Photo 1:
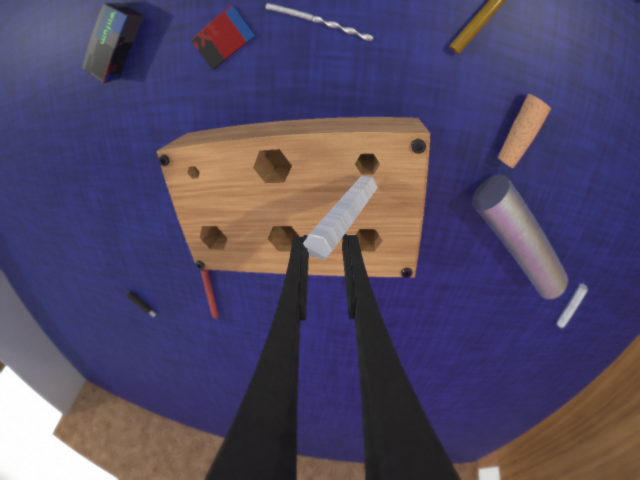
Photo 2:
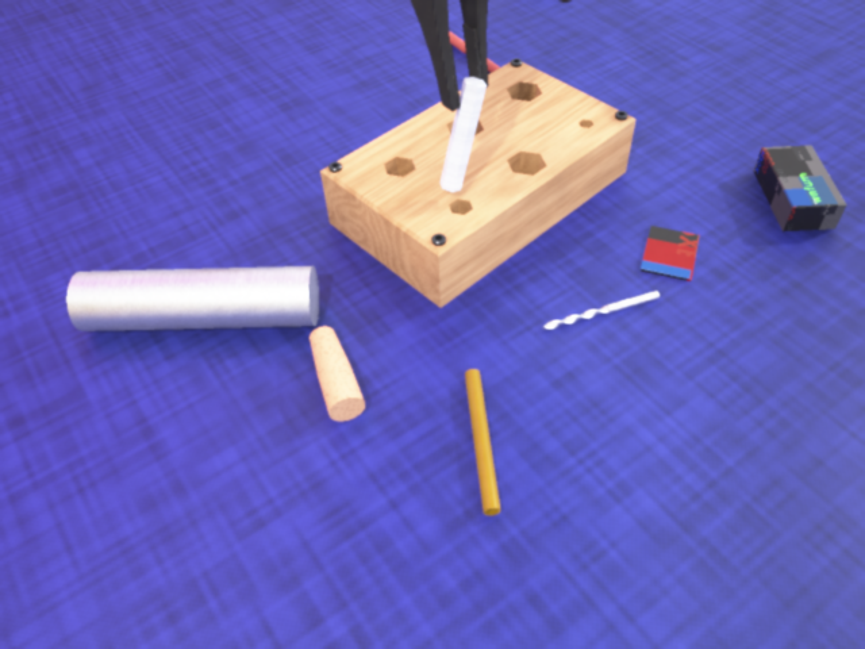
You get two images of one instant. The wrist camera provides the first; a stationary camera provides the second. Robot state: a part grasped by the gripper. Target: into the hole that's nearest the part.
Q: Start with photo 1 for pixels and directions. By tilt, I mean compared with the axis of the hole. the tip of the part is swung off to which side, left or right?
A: right
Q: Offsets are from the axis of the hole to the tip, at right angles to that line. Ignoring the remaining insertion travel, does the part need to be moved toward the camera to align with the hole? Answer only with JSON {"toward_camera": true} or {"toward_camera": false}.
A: {"toward_camera": true}
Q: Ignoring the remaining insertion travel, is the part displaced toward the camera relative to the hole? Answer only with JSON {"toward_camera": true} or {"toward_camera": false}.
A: {"toward_camera": false}
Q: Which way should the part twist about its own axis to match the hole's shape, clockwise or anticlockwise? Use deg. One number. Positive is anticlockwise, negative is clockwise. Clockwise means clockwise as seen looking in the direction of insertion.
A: +3
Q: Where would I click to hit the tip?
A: [367, 185]
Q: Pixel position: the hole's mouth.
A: [367, 164]
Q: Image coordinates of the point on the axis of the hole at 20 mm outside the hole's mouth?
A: [367, 181]
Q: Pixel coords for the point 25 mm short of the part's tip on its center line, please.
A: [346, 210]
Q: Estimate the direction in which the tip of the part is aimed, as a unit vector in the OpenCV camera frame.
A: [0.43, -0.53, 0.73]
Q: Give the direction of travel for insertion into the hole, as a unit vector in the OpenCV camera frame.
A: [0.14, -0.57, 0.81]
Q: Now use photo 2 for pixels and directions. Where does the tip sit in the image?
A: [450, 187]
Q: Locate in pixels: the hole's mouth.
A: [460, 206]
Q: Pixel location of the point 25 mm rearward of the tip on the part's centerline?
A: [462, 136]
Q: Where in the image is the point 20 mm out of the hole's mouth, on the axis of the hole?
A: [460, 172]
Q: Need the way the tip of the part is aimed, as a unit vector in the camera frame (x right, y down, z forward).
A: [-0.20, 0.78, 0.60]
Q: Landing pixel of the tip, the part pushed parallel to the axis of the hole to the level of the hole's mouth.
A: [450, 199]
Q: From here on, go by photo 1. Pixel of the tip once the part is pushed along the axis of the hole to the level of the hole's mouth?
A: [367, 178]
